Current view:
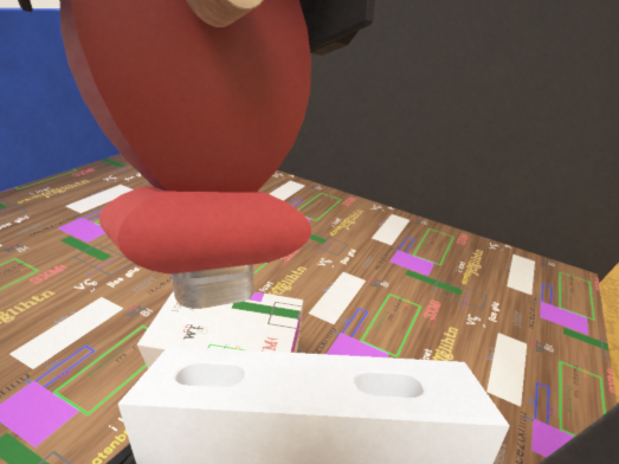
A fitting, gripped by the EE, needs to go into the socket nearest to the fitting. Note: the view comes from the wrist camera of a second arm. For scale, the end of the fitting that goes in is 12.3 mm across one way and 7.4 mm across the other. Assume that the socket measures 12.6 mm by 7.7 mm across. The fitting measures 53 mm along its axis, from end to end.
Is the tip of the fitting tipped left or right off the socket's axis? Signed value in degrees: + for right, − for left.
-1
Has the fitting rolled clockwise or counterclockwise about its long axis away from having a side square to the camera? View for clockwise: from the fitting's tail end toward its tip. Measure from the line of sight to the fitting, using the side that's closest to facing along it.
counterclockwise
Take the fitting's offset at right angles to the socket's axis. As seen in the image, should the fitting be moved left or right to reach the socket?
Left
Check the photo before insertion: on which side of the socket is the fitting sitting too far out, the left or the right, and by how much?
The right, 2 mm
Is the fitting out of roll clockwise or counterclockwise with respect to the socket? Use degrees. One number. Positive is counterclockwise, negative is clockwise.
38
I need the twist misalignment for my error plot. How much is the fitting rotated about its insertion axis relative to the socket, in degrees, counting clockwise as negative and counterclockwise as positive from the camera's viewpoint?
38°
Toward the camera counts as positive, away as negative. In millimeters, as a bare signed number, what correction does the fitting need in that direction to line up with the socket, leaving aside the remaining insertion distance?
-3
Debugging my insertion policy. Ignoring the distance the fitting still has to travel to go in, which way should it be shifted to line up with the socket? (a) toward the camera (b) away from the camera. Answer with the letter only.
b
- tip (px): x=216, y=297
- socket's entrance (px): x=210, y=373
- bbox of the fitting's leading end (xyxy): [177, 287, 252, 308]
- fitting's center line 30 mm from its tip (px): x=195, y=55
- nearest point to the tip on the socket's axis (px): x=200, y=293
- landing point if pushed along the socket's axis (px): x=224, y=379
